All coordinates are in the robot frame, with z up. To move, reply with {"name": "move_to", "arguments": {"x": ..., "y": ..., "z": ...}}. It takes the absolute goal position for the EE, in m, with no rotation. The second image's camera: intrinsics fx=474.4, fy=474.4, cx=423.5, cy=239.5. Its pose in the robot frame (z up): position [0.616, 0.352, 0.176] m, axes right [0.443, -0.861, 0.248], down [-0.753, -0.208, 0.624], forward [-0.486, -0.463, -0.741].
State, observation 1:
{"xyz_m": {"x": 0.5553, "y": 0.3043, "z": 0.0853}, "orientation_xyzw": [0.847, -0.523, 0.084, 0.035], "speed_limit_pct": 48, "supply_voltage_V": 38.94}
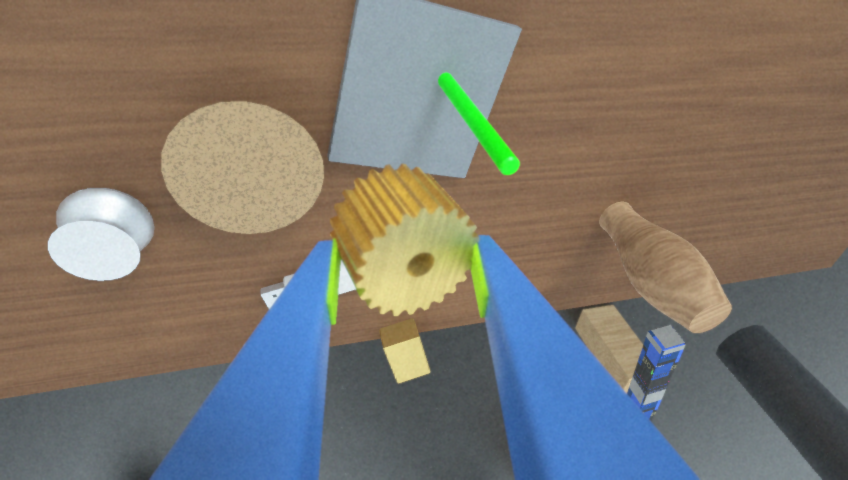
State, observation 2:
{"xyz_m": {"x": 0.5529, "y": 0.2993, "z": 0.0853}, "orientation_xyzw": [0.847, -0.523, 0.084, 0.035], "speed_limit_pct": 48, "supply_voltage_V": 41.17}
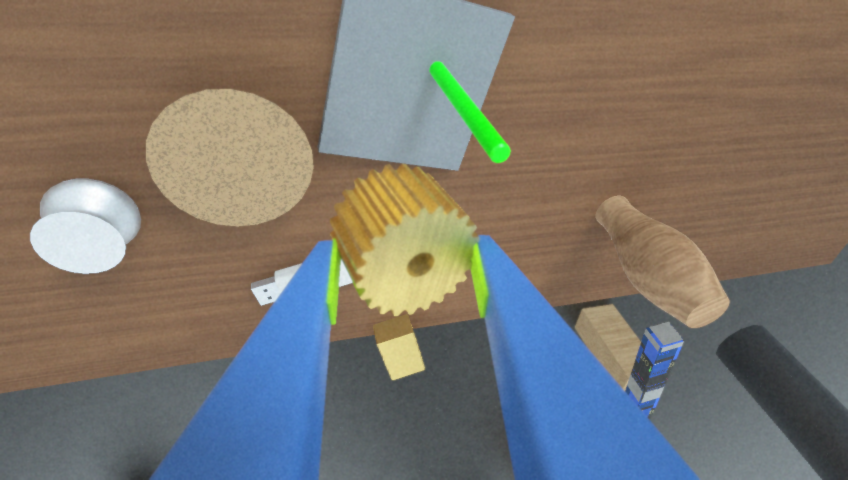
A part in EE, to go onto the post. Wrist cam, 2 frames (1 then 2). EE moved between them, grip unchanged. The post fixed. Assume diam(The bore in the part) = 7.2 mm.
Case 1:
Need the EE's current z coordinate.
0.0853

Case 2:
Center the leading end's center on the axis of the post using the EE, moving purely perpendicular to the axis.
{"name": "move_to", "arguments": {"x": 0.5778, "y": 0.2750, "z": 0.0853}}

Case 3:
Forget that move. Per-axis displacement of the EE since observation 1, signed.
{"x": -0.0024, "y": -0.0050, "z": 0.0000}
